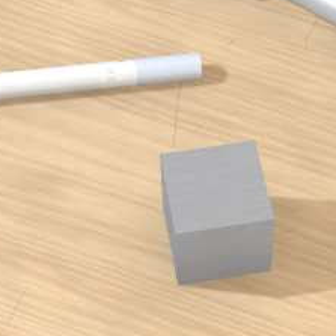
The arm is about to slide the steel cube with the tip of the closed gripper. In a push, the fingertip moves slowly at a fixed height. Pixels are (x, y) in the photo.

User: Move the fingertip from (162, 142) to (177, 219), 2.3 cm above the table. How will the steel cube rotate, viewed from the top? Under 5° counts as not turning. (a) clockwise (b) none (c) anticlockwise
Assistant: c
